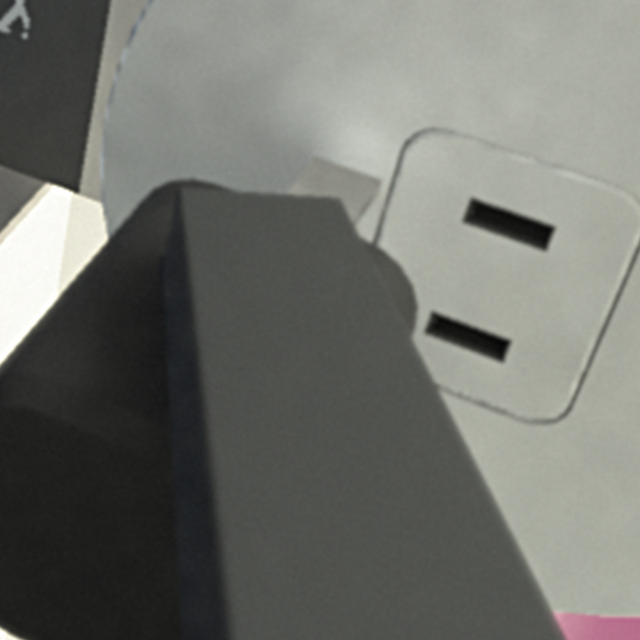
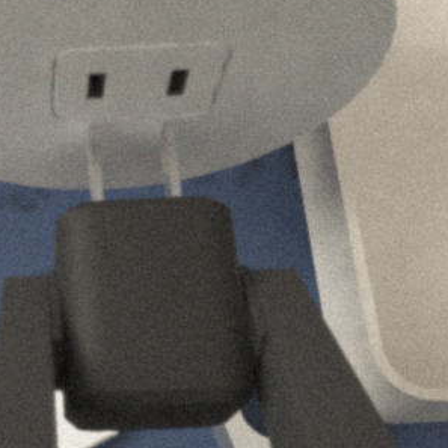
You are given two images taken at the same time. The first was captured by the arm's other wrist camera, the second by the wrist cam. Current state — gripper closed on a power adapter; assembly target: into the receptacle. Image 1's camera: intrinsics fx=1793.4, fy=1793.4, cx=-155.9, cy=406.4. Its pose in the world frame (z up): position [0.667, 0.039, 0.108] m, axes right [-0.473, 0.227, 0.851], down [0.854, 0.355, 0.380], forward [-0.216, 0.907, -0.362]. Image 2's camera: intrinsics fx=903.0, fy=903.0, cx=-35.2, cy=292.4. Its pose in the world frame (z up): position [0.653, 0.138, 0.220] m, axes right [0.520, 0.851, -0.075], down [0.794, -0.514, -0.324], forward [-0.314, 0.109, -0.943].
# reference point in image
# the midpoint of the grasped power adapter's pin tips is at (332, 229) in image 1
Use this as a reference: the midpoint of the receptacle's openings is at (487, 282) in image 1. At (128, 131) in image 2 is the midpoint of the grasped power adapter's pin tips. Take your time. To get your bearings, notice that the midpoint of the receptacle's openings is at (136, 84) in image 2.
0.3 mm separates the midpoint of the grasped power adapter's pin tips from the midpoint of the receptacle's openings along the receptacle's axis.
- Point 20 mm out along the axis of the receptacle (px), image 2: (145, 200)
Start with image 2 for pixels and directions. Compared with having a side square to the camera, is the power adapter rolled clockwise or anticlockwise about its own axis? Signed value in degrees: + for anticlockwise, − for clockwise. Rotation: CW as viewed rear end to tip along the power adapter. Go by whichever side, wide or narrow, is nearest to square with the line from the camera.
-8
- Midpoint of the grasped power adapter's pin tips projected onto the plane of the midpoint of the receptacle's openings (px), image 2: (128, 129)
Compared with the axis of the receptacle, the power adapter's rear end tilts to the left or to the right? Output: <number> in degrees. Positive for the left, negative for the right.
-1
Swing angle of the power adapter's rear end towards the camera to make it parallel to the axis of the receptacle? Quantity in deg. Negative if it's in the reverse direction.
1
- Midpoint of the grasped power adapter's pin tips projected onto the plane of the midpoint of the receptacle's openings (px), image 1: (333, 227)
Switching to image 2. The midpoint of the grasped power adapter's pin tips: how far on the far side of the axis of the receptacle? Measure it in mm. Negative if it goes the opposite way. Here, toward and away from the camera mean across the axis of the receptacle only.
14
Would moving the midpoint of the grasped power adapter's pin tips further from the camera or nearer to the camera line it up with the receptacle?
Nearer
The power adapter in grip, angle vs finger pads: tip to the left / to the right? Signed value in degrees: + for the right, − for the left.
-1
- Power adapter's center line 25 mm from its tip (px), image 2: (141, 267)
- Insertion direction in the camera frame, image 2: [0.00, -0.95, 0.33]
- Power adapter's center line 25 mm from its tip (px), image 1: (226, 378)
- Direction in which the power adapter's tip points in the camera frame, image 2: [-0.02, -0.95, 0.32]
